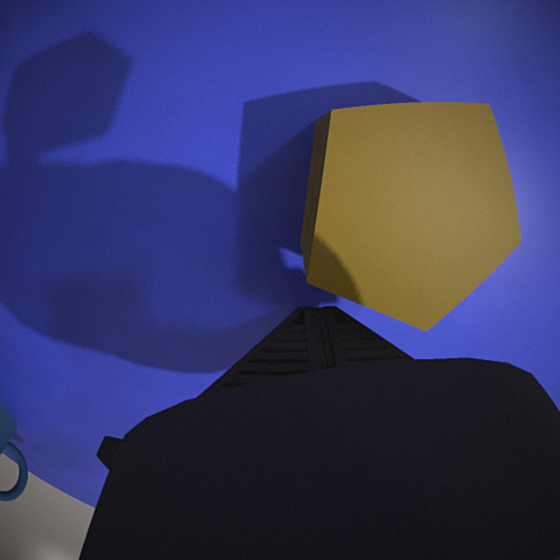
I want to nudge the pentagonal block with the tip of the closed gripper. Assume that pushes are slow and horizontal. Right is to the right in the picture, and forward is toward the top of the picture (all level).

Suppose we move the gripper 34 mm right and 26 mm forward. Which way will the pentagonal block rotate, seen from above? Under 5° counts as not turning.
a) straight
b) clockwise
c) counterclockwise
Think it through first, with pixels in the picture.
The push goes from (316, 322) to (429, 250).
In the picture, it goes mostly right.
The center of mass is at (407, 205). Projected to the push's height, it's at (398, 199).
The push's line passes below the center of mass.
Pushing right, below the center of mass, turns it counterclockwise.
Answer: c
